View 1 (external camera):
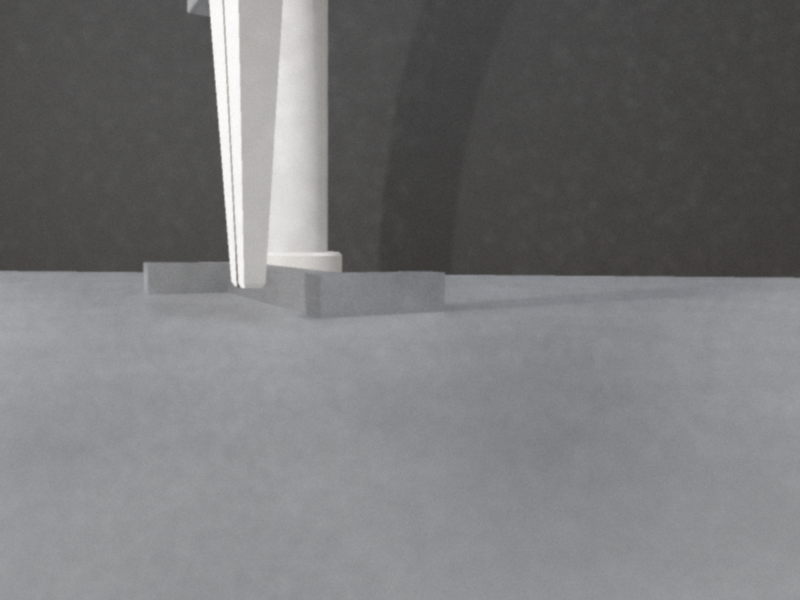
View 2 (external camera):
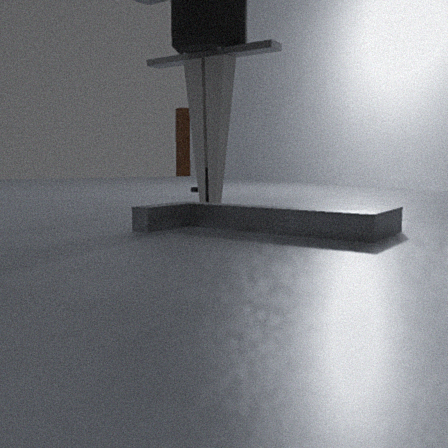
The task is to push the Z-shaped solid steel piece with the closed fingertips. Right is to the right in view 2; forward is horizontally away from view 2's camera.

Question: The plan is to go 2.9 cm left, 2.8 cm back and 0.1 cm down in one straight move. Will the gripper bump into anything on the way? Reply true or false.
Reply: true
